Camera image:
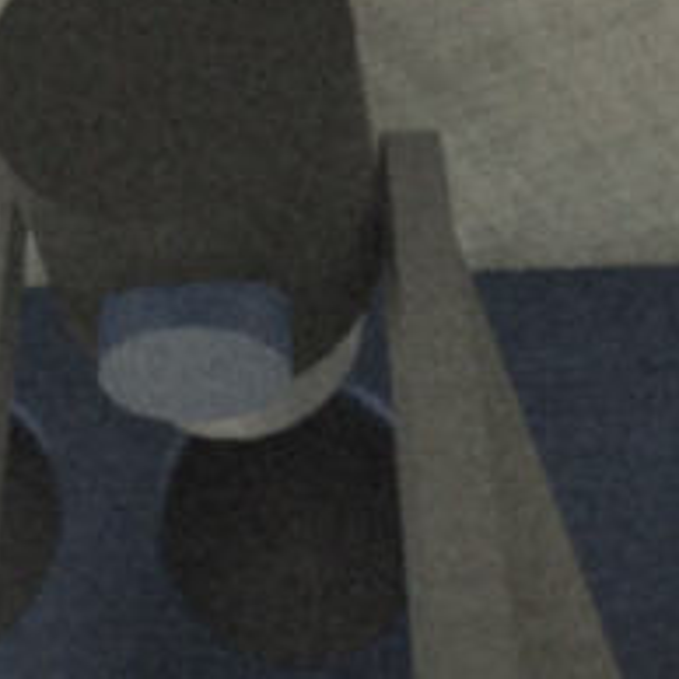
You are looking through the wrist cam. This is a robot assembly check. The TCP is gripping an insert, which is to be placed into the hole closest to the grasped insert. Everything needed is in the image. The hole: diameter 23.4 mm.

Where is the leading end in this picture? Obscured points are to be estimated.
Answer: (241,317)

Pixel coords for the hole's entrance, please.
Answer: (293,508)

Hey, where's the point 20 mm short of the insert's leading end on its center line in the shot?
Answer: (203,182)

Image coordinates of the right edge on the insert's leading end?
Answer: (357,298)

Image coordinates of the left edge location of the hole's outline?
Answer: (161,525)

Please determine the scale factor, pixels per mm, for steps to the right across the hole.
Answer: 11.4

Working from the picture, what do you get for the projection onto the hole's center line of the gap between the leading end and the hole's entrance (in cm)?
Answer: 2.0

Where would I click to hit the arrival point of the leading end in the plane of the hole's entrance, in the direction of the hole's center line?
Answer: (255,431)

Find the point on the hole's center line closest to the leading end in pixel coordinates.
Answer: (283,398)

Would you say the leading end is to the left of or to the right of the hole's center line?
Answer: left

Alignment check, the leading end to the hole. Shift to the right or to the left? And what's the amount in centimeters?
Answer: 0.3 cm right

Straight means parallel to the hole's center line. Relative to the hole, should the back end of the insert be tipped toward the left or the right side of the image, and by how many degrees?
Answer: Toward the right side, 5 degrees

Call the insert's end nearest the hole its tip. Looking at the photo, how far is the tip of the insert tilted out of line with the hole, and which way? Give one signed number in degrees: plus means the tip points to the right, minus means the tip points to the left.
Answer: 5°

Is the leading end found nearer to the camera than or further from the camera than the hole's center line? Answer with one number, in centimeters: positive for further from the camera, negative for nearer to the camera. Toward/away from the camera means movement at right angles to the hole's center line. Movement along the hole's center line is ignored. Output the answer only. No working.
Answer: +0.7

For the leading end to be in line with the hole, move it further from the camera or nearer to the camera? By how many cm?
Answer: 0.7 cm nearer
